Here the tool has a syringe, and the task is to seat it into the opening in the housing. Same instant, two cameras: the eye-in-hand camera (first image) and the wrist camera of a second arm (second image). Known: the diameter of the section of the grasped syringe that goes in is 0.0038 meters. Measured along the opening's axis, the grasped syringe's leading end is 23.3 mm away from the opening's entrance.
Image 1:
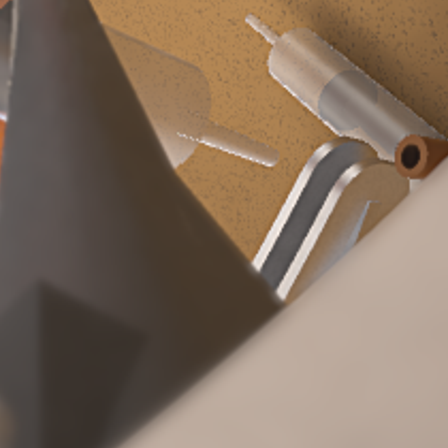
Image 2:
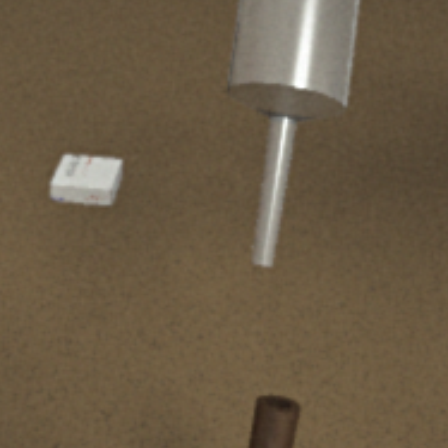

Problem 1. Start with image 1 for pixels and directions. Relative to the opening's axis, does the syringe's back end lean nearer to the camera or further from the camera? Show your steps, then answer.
If it were straight, the syringe would be seen about 48° from end-on
It's seen about 42° from end-on
Its back end leans 48 - 42 = 6° nearer to the camera, so its tip points further from the camera
So: nearer
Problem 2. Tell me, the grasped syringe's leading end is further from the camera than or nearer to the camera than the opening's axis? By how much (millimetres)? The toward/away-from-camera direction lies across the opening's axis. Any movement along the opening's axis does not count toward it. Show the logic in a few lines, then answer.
Image 1: tip at [271, 157], opening at [410, 156]
Image 2: tip at [261, 265], opening at [278, 403]
Let g be the gap along the axis, d the offset away from image 1's camera, and s the offset downward in image 1
s ≈ 3.6 mm
In image 1 it looks 21.9 mm out along the axis: 0.66 g + 0.75 d - 0.01 s = 21.9
In image 2 it looks 19.0 mm out along the axis: 0.93 g - 0.19 d - 0.3 s = 19.0
Solving: g = 23.4 mm, d = 8.7 mm
So: further, 8.7 mm
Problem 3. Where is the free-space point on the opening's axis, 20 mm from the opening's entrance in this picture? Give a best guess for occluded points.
[327, 143]
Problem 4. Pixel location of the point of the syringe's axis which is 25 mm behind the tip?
[164, 114]
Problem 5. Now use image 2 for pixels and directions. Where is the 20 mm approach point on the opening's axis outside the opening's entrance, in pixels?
[297, 283]
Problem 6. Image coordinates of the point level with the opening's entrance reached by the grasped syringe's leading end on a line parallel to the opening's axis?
[240, 415]
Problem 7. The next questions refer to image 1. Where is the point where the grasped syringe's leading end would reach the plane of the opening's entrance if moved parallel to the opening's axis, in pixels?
[370, 171]
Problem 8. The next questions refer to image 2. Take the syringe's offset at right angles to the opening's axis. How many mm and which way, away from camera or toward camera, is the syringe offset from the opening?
7.6 mm toward the camera.
